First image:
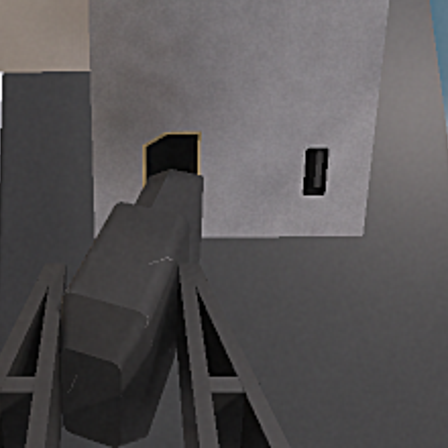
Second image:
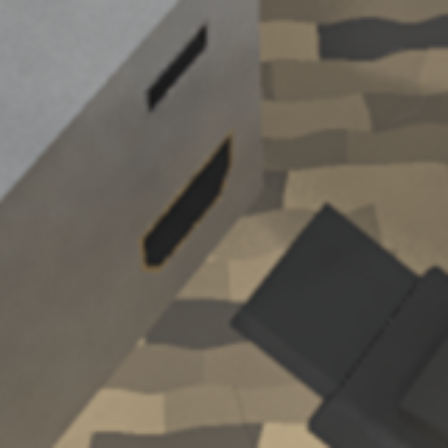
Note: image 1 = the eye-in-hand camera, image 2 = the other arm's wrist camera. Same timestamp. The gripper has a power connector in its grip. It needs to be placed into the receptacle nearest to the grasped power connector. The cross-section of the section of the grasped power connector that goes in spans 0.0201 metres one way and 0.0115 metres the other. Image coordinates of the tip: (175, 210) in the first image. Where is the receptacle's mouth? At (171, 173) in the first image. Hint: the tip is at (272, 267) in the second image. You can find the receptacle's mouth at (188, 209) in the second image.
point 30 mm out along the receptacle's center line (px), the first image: (181, 268)
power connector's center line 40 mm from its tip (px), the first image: (106, 364)
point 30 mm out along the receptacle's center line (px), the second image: (372, 315)
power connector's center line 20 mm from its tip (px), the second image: (388, 360)
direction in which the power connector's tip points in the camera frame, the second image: [-0.78, -0.62, -0.01]
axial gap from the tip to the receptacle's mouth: 14.8 mm
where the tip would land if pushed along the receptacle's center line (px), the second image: (183, 215)
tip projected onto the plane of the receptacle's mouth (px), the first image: (170, 168)
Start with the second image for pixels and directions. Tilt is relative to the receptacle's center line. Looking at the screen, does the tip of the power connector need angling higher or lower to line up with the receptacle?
Lower
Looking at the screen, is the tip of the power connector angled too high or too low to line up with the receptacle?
Too high
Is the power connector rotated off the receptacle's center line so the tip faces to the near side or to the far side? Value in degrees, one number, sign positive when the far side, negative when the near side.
-18.0
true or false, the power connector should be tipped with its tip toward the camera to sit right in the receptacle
false
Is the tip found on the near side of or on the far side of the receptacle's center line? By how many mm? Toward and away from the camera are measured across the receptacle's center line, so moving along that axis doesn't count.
near side, 0.5 mm
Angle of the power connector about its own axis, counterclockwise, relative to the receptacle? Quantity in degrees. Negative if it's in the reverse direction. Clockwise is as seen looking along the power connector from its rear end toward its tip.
-0.7
